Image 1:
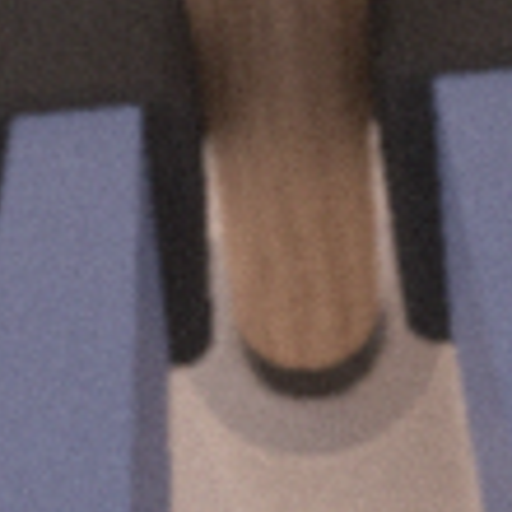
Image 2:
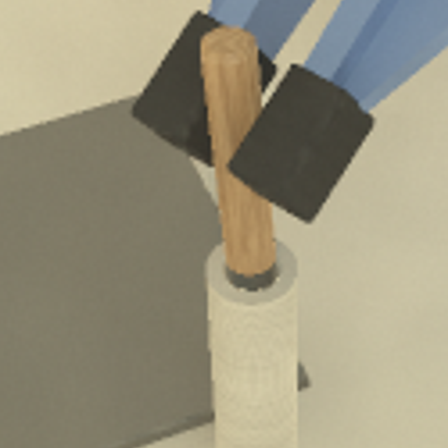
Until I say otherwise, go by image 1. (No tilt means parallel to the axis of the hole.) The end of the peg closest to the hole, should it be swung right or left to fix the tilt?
It should be swung right.
